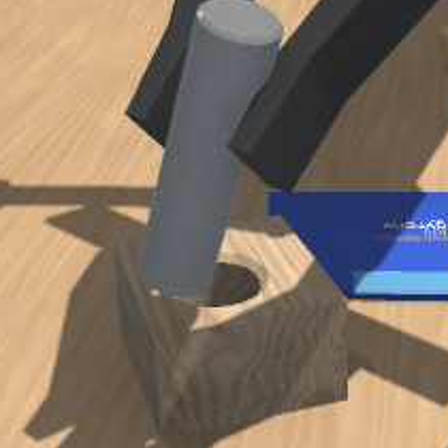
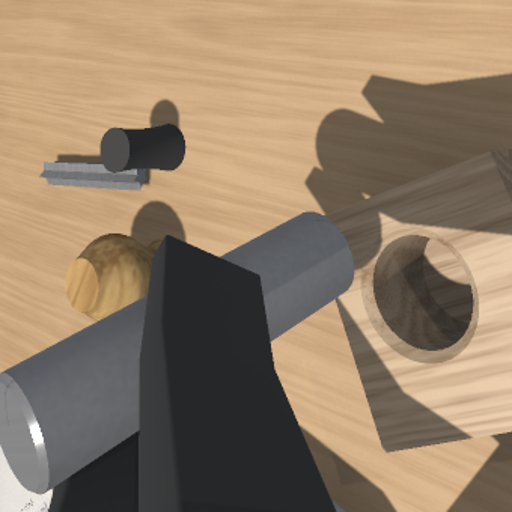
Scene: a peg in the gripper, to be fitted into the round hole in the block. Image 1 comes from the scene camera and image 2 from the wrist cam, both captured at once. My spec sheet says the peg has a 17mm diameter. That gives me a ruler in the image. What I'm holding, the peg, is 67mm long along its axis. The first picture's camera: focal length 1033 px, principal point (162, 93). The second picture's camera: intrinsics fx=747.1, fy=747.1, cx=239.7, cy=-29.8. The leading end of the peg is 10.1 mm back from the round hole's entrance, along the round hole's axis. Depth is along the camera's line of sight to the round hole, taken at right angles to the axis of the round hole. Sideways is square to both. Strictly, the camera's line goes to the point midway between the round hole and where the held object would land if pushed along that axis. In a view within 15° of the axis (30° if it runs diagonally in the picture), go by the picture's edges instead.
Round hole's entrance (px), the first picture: (215, 278)
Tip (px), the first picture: (174, 273)
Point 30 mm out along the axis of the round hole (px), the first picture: (210, 164)
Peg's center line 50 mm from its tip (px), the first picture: (222, 90)
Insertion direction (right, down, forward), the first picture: [0.06, 0.93, 0.35]
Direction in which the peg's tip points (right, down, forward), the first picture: [-0.18, 0.82, 0.54]
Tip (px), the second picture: (324, 251)
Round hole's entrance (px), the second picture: (416, 293)
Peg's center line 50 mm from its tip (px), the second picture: (114, 376)
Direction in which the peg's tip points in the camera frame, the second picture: [0.74, -0.15, 0.66]
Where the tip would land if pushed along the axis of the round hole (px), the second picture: (350, 244)
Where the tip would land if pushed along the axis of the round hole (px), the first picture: (176, 311)

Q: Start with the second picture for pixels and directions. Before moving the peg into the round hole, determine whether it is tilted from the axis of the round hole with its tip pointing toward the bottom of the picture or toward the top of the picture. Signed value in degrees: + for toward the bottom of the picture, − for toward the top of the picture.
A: -10

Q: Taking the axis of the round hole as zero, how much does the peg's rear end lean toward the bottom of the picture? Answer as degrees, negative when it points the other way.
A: 10

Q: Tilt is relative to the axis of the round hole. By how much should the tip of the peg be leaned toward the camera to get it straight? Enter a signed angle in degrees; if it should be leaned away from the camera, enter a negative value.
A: -16°

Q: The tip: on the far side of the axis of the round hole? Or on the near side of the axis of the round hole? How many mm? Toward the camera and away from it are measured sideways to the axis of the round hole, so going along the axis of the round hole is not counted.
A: Far side, 11.0 mm

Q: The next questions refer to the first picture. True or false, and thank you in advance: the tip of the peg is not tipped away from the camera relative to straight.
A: False

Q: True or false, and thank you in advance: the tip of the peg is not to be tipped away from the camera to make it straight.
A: True
